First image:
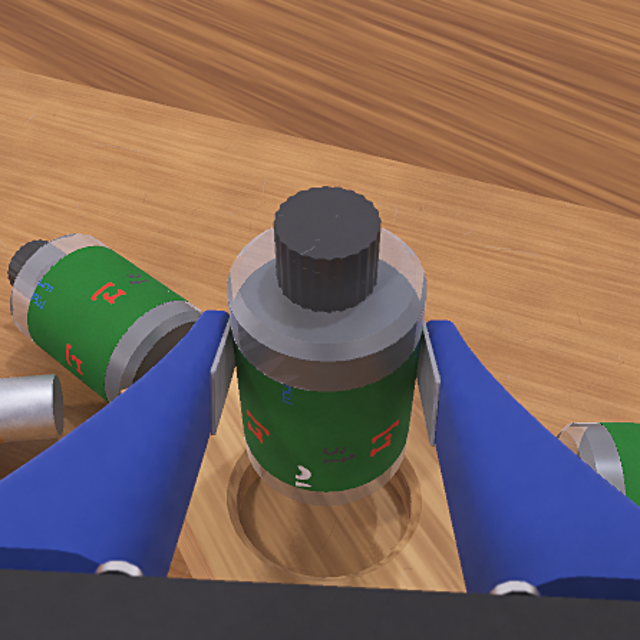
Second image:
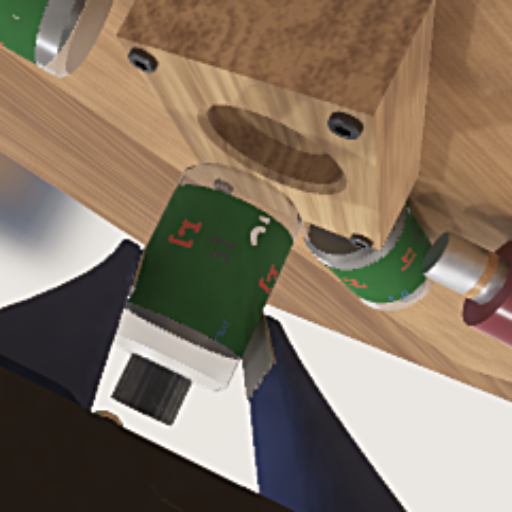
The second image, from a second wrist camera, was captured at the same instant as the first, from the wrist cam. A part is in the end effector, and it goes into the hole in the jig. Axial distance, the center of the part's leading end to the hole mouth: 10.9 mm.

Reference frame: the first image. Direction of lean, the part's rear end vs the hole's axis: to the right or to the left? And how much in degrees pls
1.3 degrees left
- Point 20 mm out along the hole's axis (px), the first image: (327, 434)
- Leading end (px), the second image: (244, 193)
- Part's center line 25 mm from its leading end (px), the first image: (326, 366)
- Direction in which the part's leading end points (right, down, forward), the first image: [0.01, 0.65, 0.76]
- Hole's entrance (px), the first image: (324, 493)
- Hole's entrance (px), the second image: (269, 152)
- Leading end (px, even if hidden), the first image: (325, 439)
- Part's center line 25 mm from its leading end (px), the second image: (204, 278)
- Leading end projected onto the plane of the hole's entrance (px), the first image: (324, 470)
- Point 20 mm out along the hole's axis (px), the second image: (233, 221)
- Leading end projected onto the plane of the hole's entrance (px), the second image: (263, 157)

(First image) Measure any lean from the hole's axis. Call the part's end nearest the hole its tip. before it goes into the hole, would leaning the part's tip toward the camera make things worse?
no

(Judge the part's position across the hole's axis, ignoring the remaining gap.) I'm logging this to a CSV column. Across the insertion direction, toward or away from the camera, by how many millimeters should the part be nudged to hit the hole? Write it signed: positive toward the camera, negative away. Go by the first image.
6

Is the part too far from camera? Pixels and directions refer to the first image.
Yes

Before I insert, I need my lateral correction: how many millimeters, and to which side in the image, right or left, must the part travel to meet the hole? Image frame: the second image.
1 mm, right

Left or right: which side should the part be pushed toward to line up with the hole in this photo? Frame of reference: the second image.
right
